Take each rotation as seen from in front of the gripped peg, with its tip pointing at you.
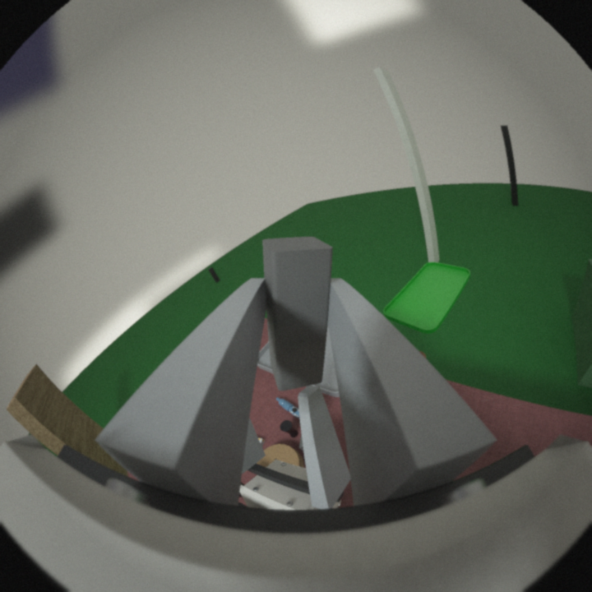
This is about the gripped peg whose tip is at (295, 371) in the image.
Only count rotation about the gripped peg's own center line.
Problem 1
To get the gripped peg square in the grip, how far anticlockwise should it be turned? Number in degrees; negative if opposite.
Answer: 16
